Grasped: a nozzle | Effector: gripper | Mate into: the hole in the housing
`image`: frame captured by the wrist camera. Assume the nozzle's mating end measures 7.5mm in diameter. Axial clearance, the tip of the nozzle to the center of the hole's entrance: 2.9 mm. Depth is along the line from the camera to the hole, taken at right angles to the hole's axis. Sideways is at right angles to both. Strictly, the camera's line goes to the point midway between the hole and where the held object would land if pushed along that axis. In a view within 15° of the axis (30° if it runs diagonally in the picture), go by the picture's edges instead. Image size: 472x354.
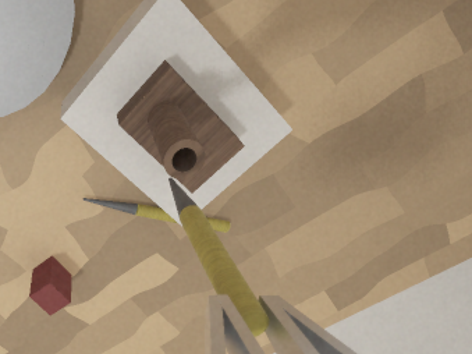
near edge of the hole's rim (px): [179, 149]
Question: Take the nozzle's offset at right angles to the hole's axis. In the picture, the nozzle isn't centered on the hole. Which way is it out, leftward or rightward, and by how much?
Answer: Leftward, 8 mm
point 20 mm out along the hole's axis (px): [193, 180]
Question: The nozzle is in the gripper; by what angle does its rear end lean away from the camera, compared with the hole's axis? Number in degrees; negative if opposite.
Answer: -3
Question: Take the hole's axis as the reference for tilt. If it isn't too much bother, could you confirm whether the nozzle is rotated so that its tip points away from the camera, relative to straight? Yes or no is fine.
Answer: Yes
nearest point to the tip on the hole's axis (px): [185, 162]
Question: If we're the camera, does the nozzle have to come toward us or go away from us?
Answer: toward us
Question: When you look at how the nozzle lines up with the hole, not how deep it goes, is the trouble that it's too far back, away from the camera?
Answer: Yes
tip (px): [170, 179]
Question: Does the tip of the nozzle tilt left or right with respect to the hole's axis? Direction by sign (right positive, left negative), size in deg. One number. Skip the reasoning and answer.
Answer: -3
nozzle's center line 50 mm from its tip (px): [200, 232]
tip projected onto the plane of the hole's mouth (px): [169, 176]
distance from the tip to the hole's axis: 0.008 m
